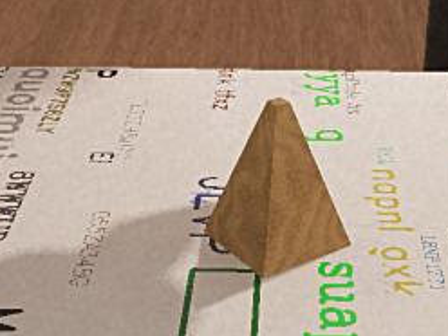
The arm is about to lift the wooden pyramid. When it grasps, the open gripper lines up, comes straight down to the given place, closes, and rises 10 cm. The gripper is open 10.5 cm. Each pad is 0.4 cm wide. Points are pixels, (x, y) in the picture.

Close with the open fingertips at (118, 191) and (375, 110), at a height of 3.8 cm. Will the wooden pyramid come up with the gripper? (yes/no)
yes
